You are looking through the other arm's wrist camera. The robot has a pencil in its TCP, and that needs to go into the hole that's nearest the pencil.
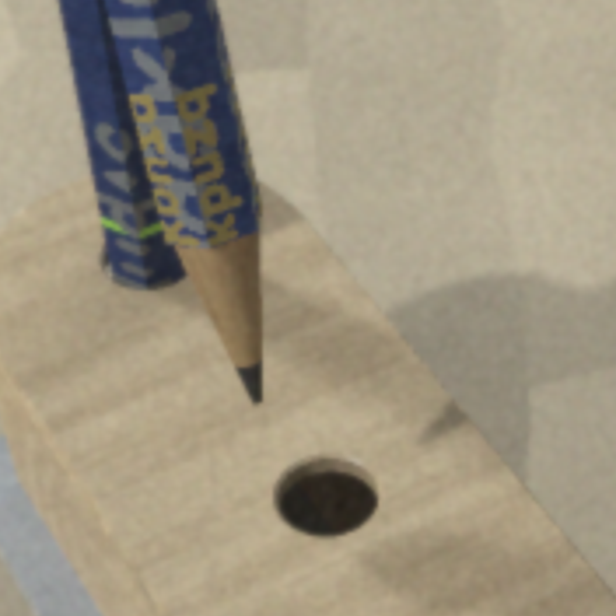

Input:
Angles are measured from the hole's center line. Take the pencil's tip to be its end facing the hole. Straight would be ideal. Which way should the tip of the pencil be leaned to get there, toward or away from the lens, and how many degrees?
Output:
Away from the lens, 19.5°

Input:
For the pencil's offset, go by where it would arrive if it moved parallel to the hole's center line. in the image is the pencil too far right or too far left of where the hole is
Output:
too far left

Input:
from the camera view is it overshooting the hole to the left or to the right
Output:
to the left

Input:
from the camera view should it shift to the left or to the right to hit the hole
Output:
to the right

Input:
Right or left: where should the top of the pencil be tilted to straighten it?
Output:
right

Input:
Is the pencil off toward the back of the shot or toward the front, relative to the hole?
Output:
Toward the front
